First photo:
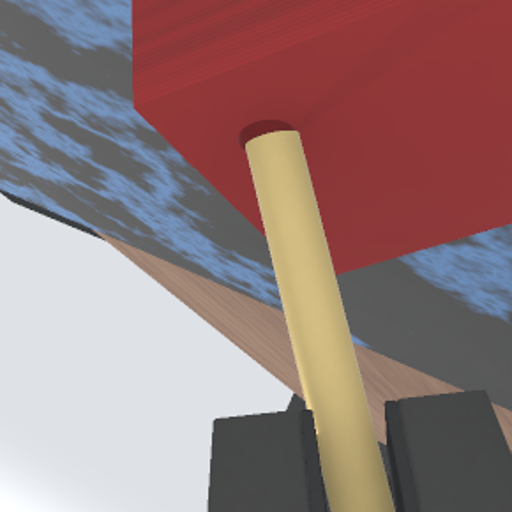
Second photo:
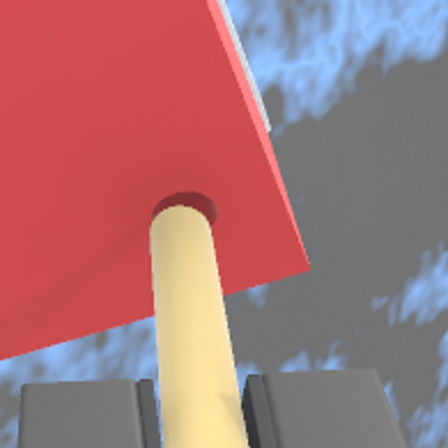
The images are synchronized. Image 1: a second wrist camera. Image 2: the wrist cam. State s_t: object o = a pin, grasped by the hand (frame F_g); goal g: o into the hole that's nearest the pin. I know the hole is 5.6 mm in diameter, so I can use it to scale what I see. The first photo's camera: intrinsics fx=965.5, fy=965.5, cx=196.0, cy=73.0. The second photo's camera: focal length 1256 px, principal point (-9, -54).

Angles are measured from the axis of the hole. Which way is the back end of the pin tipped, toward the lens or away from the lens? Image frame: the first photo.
Away from the lens
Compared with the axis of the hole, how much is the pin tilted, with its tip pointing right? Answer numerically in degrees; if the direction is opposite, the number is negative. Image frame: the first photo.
-6
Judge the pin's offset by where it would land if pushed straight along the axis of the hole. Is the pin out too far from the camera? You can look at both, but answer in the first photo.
No
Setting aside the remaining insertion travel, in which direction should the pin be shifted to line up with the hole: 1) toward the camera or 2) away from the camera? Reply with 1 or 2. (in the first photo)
2
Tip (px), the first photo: (272, 139)
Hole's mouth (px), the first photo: (267, 137)
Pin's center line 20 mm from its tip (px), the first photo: (325, 359)
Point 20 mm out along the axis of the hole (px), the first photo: (291, 337)
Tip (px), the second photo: (180, 234)
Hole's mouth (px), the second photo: (184, 215)
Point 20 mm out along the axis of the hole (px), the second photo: (227, 416)
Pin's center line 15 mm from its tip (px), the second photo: (190, 322)
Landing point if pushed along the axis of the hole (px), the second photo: (178, 225)
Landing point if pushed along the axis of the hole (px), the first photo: (270, 130)
